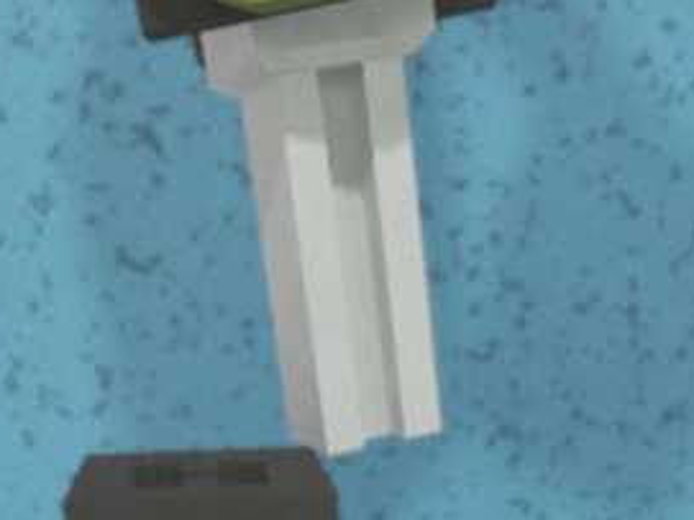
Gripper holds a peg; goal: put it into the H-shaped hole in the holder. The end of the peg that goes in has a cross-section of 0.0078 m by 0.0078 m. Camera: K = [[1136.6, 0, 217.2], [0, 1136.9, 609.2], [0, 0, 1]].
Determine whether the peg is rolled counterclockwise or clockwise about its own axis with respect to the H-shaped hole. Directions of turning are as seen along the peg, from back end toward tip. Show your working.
Across its tip, its midline runs from [308, 446] to [416, 423]
Matched to the H-shaped hole, that would run from [306, 444] to [420, 425]
So it's rolled about 13° counterclockwise
Answer: counterclockwise
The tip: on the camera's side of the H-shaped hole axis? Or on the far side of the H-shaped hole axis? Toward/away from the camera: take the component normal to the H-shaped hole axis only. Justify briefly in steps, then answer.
Tip at [363, 434], H-shaped hole at [199, 471]
Gap along the axis ≈ 0.8 mm
Pushed straight in, it lands at [363, 446]
Its miss has a component of 21.8 px away from the camera
Scale that way ≈ 2.84 px/mm
Offset = 21.8 / 2.84 = 7.7 mm
Answer: far side
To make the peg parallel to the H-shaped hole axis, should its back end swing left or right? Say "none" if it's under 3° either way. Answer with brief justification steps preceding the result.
Tip at [363, 434]
20 mm back along its center line: [322, 117]
If it were straight, that would be at [365, 113]
The difference has a component of 43.1 px left
At about 16.21 px/mm, that's 43.1 / 16.21 = 2.7 mm
Its back end leans asin(2.7 / 20) = 8° that way, so its tip points right
Answer: right
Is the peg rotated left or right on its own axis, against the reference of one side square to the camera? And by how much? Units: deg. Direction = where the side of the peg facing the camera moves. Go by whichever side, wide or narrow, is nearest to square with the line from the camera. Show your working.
Across its tip, its midline runs from [308, 446] to [416, 423]
Square to the camera, that would run from [305, 443] to [421, 426]
So it's rolled about 20° right
Answer: 20° right
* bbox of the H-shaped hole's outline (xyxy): [129, 457, 269, 486]
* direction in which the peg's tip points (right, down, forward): [0.16, 0.94, 0.31]
